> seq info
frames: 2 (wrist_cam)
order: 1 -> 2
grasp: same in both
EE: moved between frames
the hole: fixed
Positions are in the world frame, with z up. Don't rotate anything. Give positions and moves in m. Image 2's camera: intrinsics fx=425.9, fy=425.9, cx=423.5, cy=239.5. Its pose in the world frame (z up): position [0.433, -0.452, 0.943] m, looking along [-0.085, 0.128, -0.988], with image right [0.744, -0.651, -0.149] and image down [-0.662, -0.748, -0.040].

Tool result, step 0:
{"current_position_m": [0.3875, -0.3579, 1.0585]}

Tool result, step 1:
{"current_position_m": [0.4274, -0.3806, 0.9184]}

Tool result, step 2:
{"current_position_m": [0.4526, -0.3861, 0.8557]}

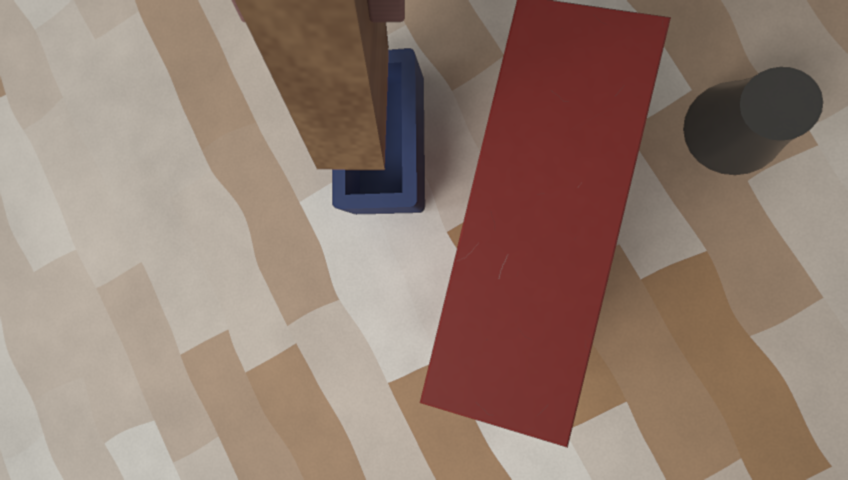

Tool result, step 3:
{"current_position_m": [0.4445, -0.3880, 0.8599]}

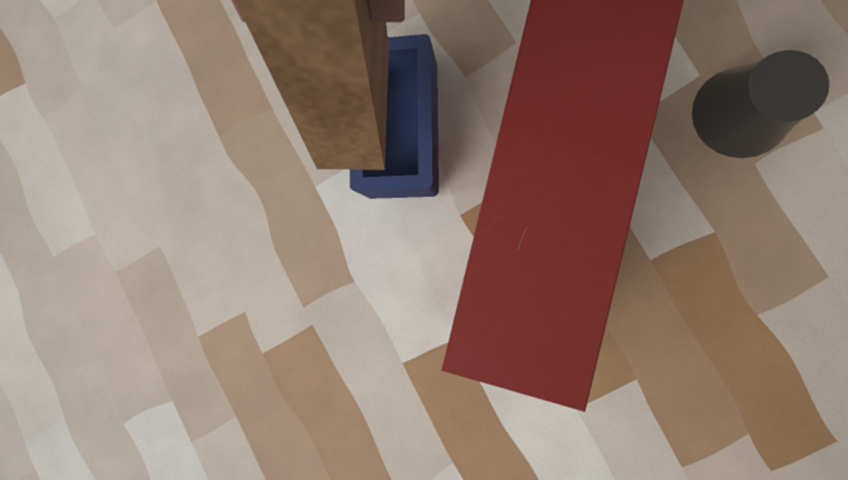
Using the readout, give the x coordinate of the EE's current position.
0.4445 m

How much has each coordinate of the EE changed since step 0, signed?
[0.0570, -0.0301, -0.1986]
